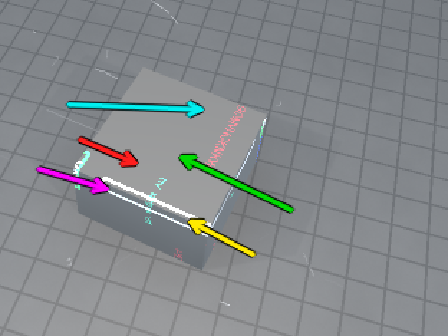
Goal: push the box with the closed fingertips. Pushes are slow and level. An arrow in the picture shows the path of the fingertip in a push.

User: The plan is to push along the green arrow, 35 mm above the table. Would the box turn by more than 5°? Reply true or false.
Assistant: false
